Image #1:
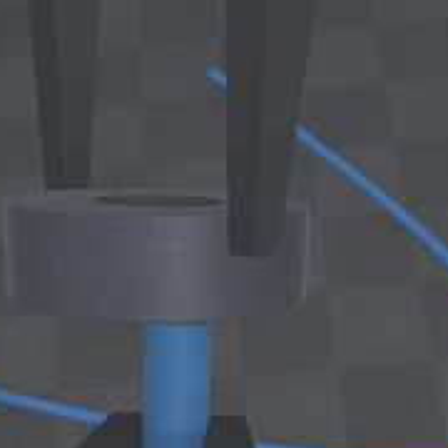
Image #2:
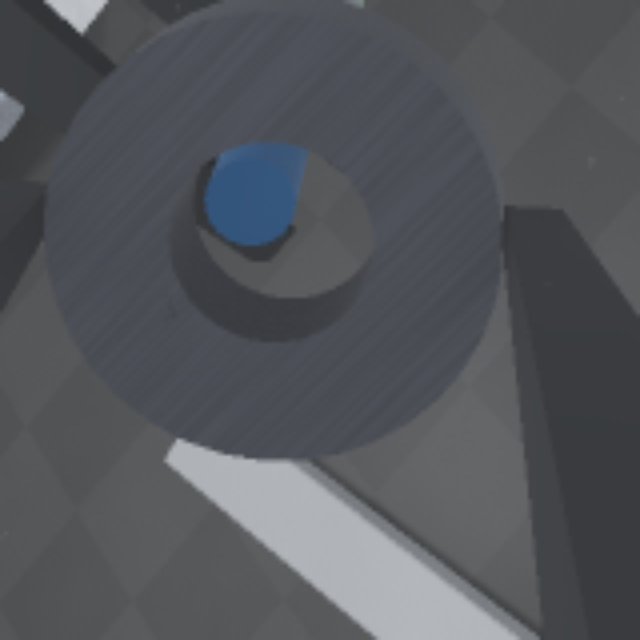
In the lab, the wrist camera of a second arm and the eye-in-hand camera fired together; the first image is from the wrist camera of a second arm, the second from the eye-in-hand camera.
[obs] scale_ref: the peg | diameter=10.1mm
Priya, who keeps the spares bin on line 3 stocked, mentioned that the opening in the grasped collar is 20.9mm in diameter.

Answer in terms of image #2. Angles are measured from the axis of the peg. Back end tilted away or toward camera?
toward
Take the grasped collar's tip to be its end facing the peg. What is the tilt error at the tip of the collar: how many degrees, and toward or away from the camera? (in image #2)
2° away from the camera
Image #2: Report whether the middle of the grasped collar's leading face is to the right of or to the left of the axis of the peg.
Right
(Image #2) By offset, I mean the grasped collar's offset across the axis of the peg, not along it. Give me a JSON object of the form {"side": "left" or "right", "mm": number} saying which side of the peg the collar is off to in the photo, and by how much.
{"side": "right", "mm": 4.2}
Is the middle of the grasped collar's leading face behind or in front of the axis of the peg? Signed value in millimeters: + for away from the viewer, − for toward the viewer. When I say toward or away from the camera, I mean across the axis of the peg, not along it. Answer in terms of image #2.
-2.0
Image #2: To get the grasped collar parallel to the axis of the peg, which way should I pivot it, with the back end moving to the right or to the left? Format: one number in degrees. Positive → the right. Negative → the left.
3
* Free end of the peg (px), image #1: (178, 320)
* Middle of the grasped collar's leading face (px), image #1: (157, 294)
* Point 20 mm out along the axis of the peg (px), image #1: (181, 190)
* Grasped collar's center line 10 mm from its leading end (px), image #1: (158, 230)
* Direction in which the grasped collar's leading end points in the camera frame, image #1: [-0.02, 0.97, 0.25]
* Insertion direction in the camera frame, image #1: [-0.04, 0.98, 0.18]
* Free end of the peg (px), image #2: (250, 202)
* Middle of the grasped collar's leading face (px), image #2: (288, 206)
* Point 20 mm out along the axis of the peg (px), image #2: (230, 263)
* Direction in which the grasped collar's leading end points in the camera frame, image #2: [0.08, -0.23, 0.97]
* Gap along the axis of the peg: 3.7 mm
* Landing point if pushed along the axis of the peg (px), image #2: (290, 196)
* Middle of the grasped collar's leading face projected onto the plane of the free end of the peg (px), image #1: (157, 317)
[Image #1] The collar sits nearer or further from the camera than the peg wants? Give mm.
Further, 3.3 mm.
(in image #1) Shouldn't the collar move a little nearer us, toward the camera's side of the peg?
Yes
